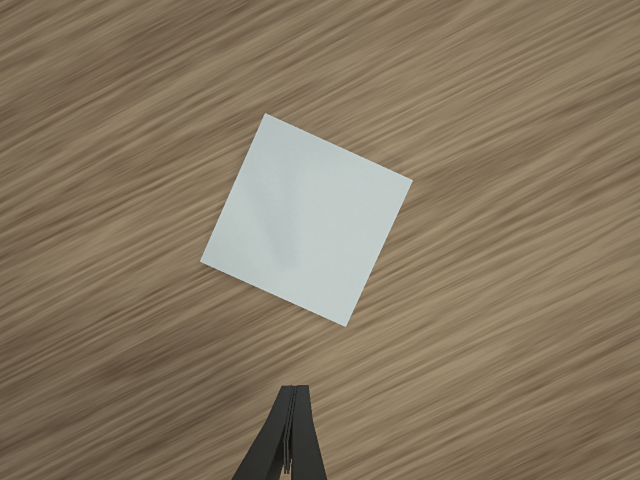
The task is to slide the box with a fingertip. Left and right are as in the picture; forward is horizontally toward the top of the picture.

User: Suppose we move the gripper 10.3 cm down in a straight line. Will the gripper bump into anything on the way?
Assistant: Yes.
